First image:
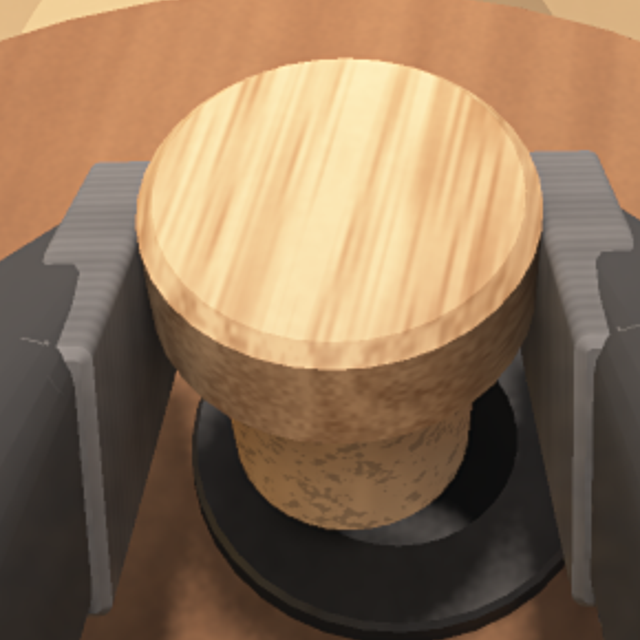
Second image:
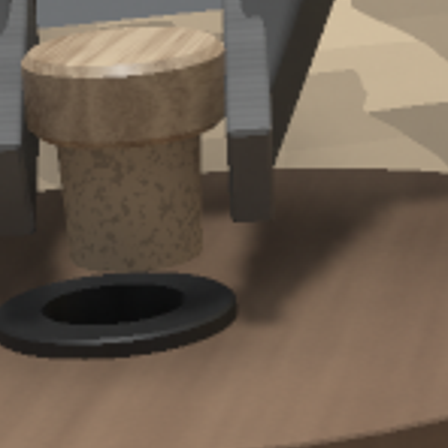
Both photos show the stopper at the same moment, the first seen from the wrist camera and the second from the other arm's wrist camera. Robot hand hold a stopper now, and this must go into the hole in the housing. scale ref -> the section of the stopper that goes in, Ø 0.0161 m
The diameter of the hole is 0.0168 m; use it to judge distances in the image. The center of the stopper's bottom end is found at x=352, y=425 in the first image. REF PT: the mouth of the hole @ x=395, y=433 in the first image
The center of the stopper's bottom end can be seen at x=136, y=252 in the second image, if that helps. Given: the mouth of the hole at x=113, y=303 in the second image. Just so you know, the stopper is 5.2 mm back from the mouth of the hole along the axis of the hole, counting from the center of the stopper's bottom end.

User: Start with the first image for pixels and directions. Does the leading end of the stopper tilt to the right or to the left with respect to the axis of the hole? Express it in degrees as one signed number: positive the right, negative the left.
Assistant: 1

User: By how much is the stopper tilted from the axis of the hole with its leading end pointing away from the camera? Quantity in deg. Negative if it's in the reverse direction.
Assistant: -2

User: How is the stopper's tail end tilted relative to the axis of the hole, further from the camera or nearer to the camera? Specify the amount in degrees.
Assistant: 2 degrees further

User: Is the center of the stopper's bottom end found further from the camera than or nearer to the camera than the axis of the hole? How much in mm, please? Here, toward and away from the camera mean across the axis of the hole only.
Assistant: 2.4 mm nearer

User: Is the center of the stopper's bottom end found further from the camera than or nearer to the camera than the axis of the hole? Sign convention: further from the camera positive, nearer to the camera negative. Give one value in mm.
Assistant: -2.4
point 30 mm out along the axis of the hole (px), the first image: x=399, y=153
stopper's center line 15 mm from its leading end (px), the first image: x=343, y=285
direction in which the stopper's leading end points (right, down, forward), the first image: [0.03, 0.68, 0.73]
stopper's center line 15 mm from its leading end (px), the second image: x=127, y=123
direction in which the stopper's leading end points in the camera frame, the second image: [0.08, 0.89, 0.45]
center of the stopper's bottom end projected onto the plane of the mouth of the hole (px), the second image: x=139, y=296
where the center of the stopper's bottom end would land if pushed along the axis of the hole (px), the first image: x=353, y=465
